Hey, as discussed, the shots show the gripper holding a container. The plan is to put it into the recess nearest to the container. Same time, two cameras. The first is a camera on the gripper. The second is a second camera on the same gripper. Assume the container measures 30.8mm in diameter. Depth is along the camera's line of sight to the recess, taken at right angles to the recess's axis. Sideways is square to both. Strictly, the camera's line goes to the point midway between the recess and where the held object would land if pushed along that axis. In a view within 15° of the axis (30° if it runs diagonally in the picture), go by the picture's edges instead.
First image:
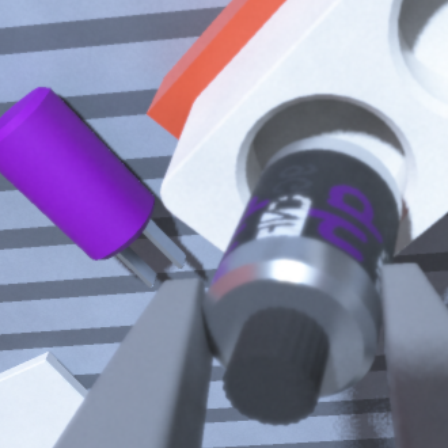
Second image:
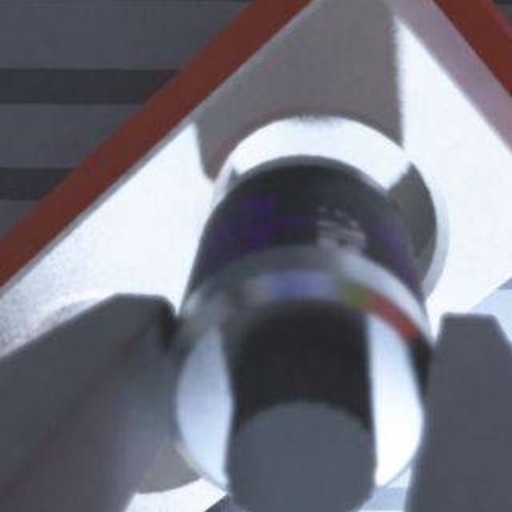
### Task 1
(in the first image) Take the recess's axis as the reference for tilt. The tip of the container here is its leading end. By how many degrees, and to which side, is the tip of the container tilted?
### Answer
7.3° to the right
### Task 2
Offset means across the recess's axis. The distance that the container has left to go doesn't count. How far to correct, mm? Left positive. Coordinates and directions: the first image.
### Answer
1 mm
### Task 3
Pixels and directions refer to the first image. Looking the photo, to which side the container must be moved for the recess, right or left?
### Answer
Left
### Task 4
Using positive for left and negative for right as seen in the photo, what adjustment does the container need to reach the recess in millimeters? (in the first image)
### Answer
+1 mm
